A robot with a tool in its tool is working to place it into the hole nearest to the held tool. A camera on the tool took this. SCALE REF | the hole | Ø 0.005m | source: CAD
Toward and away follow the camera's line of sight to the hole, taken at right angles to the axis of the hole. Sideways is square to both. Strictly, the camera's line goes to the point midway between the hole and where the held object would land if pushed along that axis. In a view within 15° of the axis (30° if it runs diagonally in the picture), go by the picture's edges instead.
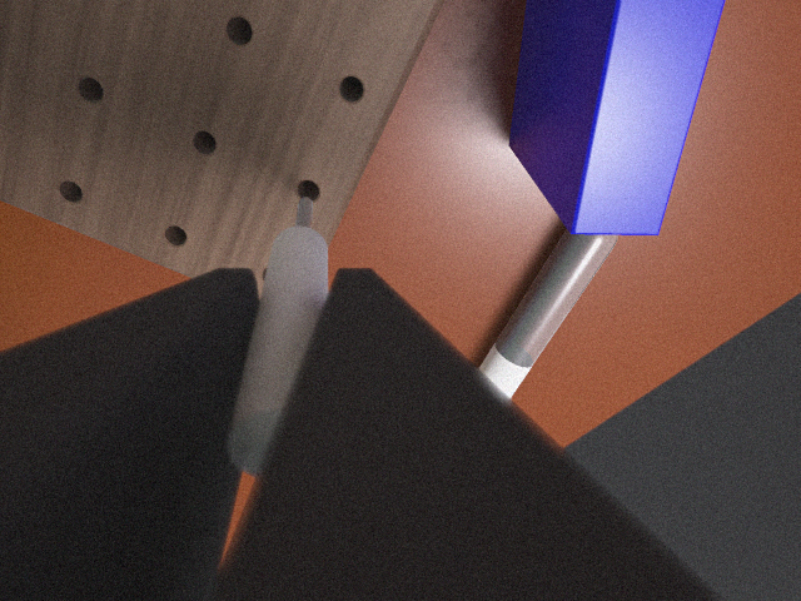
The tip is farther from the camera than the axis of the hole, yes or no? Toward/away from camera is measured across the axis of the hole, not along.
yes
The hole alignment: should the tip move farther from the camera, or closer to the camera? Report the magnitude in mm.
0.7 mm closer
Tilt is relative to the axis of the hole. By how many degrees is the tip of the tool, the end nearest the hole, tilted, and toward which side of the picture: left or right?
5.2° to the left
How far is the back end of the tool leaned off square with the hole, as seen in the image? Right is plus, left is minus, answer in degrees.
5.2°
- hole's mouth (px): (307, 191)
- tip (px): (306, 197)
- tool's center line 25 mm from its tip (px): (301, 241)
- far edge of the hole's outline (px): (303, 201)
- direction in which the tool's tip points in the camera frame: [-0.10, -0.51, 0.85]
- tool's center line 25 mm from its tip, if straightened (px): (288, 241)
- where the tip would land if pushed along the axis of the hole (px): (307, 194)
